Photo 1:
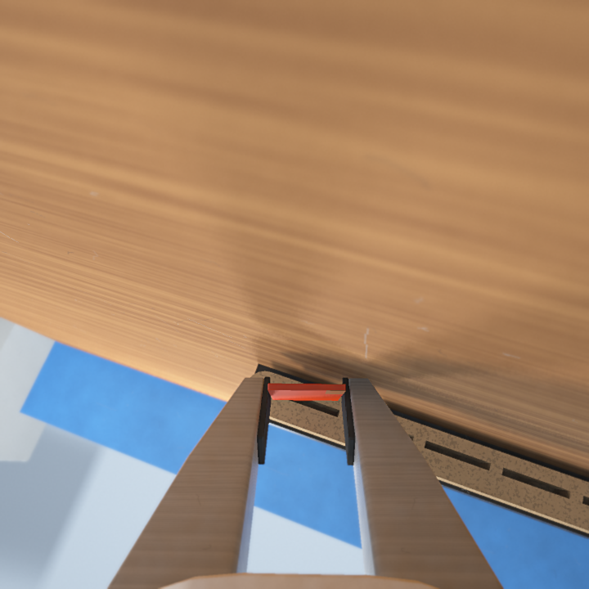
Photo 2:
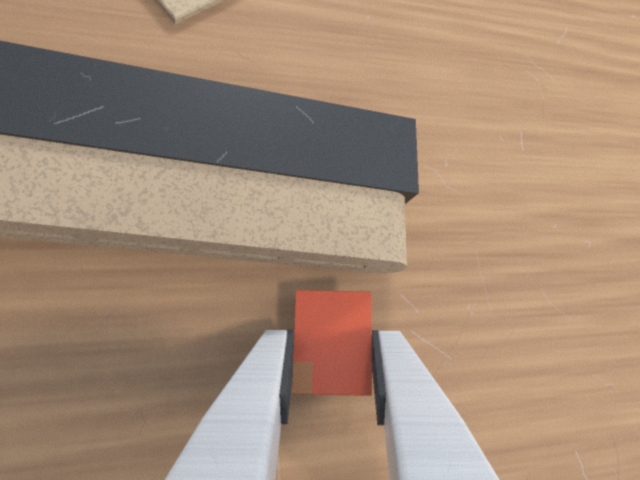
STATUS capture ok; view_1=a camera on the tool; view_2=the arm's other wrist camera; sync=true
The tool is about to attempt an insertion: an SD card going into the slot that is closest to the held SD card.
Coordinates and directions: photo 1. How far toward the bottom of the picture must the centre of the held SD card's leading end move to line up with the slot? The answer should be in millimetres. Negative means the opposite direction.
1.2
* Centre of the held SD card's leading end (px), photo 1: [305, 397]
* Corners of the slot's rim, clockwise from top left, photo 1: [279, 389], [339, 410], [337, 417], [277, 396]
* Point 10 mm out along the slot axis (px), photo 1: [308, 400]
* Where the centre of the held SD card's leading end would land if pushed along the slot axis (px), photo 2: [334, 264]
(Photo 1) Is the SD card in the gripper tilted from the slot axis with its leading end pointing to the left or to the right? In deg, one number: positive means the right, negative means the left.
-1
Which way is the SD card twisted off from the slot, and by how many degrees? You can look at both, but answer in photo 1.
Counterclockwise, 19°
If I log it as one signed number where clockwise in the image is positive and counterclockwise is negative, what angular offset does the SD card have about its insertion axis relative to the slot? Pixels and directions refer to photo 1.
-19°
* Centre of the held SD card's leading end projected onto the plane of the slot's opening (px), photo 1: [305, 399]
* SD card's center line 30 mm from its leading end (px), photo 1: [306, 387]
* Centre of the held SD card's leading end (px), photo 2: [333, 291]
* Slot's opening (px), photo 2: [330, 263]
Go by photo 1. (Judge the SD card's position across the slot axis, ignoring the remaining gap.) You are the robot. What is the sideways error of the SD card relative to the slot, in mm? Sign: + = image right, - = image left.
-1.2 mm
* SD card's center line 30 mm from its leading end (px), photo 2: [331, 388]
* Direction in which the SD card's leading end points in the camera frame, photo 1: [0.01, 0.30, 0.95]
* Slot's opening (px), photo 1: [308, 403]
